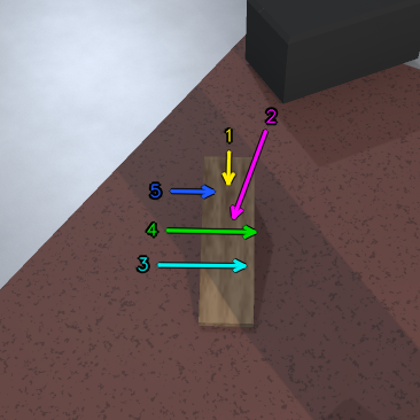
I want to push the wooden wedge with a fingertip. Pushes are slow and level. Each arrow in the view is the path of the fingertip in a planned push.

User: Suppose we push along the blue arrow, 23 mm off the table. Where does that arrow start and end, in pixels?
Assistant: From (171, 191) to (212, 191)

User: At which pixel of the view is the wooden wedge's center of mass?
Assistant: (228, 225)

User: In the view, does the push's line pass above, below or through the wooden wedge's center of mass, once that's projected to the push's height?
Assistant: Above it

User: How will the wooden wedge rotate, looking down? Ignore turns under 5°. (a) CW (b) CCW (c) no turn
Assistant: a
